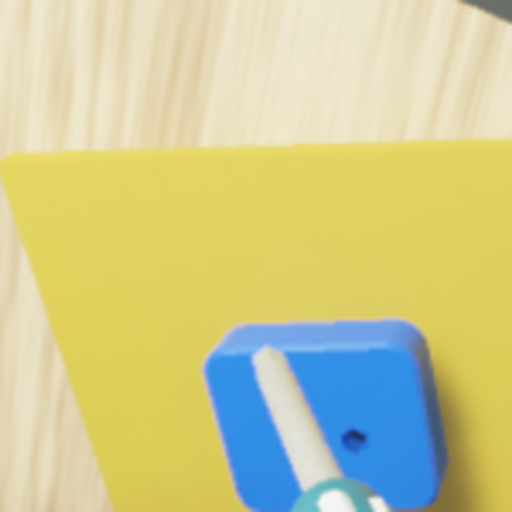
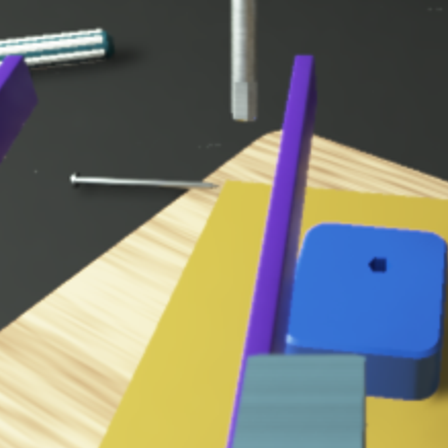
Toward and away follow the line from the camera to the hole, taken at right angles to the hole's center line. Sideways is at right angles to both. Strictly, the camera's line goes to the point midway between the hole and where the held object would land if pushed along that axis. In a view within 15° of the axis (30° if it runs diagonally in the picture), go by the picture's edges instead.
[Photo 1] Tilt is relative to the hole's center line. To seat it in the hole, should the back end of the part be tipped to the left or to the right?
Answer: left
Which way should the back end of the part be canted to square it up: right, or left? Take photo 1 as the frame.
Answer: It should be canted left.
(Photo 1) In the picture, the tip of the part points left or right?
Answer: left
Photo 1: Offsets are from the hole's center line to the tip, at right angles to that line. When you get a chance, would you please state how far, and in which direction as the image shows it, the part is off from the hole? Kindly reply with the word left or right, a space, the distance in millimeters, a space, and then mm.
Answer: left 23 mm
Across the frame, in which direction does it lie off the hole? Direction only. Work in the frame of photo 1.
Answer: left
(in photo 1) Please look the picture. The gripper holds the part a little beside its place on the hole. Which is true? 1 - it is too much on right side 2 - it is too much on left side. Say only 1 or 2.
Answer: 2
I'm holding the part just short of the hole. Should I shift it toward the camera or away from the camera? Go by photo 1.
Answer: I should shift it away from the camera.
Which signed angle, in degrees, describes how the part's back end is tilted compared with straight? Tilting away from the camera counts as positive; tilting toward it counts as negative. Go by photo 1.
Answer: -15°
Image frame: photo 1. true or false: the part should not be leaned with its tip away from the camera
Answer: true
